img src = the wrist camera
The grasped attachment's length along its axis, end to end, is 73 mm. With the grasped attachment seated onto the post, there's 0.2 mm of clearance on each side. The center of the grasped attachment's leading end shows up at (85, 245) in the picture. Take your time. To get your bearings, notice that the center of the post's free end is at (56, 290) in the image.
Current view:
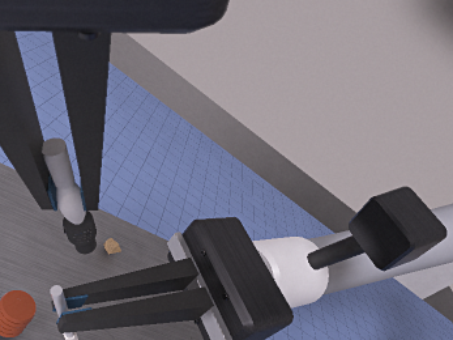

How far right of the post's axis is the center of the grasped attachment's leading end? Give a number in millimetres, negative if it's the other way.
20.3
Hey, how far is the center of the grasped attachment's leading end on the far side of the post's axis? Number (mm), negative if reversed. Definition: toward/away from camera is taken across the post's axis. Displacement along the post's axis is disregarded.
22.4
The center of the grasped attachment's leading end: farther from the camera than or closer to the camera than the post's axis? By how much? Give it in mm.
Farther, 22.4 mm
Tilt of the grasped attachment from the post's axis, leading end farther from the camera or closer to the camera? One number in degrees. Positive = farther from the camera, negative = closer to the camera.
-2
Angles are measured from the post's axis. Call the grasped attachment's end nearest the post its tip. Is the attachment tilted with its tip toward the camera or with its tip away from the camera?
It's tilted 2° with its tip toward the camera.
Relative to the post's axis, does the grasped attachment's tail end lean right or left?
Left
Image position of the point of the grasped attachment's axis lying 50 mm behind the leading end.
(65, 184)
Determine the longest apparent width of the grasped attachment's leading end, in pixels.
22 px
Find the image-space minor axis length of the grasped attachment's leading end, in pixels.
18 px
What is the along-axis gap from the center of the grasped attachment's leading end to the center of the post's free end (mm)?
1.6 mm
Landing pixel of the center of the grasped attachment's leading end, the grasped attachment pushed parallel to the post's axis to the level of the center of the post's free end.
(86, 246)
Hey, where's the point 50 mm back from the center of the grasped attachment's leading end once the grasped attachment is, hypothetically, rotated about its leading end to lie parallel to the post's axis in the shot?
(77, 184)
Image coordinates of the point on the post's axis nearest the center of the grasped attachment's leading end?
(55, 289)
